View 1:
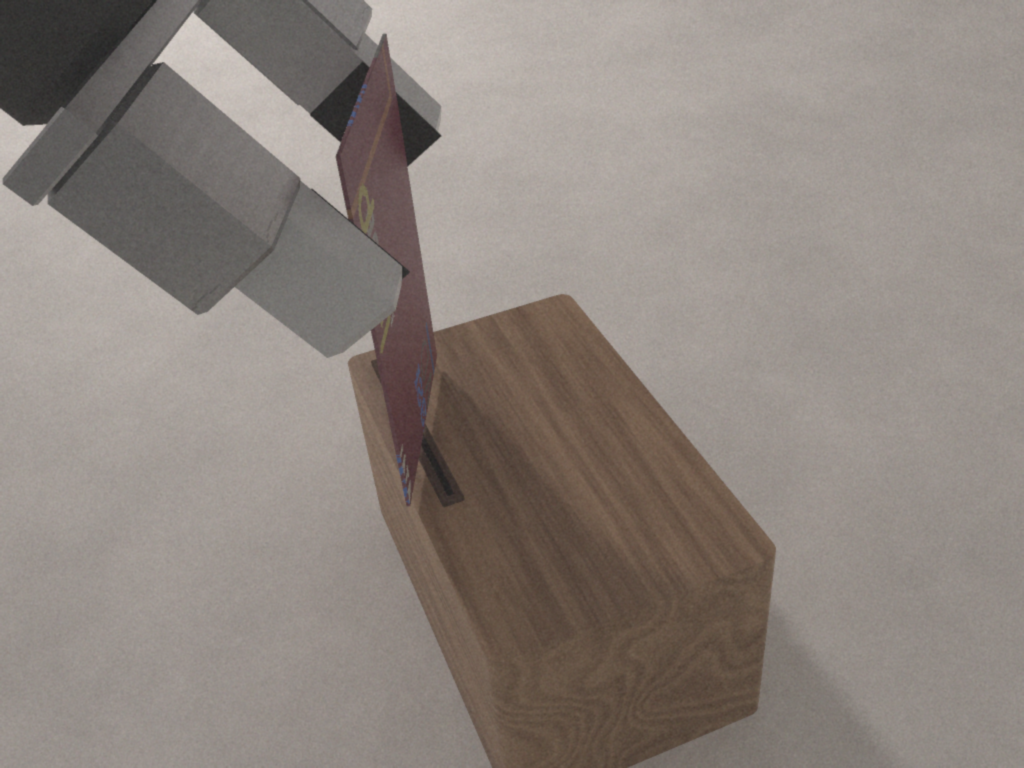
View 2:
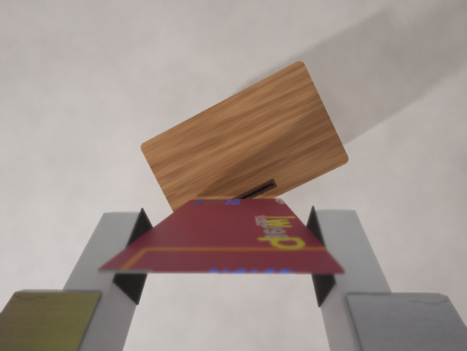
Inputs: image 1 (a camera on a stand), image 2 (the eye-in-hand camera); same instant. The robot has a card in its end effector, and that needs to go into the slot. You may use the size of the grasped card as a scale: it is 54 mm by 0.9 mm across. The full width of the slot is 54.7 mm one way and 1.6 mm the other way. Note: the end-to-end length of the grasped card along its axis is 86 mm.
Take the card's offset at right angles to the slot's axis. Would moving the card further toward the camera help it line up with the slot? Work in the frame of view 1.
No
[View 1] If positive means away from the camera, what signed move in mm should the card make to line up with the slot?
+3.1 mm
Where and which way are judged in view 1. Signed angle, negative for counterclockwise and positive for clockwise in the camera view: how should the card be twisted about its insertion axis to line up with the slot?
-25°
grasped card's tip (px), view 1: x=423, y=425
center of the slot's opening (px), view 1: x=413, y=422
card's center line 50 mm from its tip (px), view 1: x=391, y=249
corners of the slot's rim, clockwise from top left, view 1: x=379, y=363, x=385, y=361, x=453, y=491, x=446, y=493
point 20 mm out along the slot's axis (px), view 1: x=401, y=358
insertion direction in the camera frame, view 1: [0.08, 0.77, 0.64]
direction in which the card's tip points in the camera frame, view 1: [0.08, 0.77, 0.64]
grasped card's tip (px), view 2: x=235, y=199
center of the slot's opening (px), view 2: x=231, y=204
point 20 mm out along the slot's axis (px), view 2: x=228, y=211
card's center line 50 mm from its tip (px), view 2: x=229, y=224
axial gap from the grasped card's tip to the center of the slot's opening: 1.1 mm
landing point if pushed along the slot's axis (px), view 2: x=235, y=199
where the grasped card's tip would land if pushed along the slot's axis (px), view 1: x=423, y=429
